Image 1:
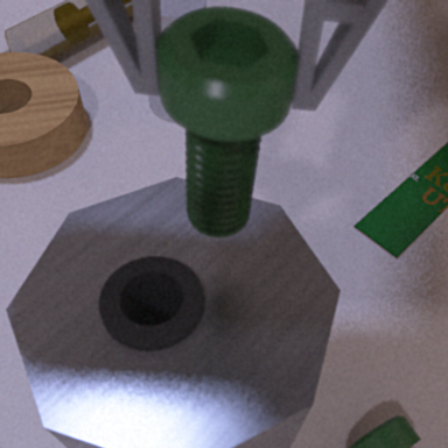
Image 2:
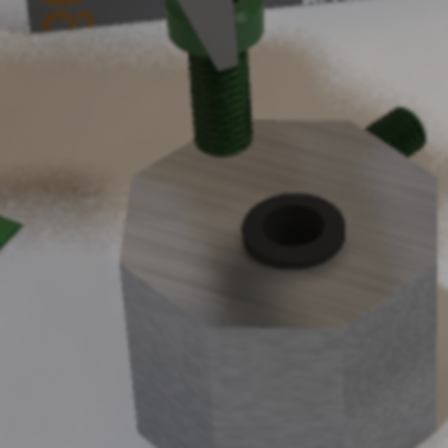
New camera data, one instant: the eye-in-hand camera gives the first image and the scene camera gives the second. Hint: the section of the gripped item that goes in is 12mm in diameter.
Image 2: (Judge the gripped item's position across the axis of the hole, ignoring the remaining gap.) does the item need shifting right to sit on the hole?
yes
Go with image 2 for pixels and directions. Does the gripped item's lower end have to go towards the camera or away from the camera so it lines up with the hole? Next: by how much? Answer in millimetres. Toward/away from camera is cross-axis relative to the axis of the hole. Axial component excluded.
10 mm towards
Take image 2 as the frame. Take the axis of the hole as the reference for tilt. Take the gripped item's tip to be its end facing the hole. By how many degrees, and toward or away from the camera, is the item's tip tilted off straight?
2 degrees, toward the camera.
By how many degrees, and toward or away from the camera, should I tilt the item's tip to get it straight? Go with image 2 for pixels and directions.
2 degrees, away from the camera.
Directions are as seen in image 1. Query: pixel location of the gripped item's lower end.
(218, 213)
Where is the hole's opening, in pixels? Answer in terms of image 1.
(151, 297)
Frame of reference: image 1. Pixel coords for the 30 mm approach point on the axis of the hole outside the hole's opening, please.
(129, 198)
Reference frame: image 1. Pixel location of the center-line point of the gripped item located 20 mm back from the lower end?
(223, 132)
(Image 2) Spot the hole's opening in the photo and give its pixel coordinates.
(293, 225)
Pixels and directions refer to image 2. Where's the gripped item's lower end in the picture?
(223, 140)
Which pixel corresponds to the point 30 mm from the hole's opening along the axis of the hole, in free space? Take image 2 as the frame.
(288, 109)
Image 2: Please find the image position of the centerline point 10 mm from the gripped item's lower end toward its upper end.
(221, 100)
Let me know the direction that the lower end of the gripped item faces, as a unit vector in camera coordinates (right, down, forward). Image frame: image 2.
[-0.03, 0.78, 0.62]
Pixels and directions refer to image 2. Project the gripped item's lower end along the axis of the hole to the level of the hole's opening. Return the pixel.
(227, 194)
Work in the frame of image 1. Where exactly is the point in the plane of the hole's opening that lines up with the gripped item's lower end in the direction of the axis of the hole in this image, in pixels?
(218, 256)
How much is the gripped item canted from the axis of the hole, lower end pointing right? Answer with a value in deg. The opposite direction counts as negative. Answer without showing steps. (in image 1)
-2
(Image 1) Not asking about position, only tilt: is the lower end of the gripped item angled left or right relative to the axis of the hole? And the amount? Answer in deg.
2 degrees left
